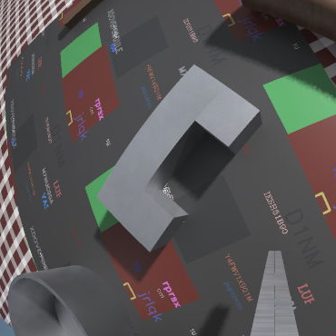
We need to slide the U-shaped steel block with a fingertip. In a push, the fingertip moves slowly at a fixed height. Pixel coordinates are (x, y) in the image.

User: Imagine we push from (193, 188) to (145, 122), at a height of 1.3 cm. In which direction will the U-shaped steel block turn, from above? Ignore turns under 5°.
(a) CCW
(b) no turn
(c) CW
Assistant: c
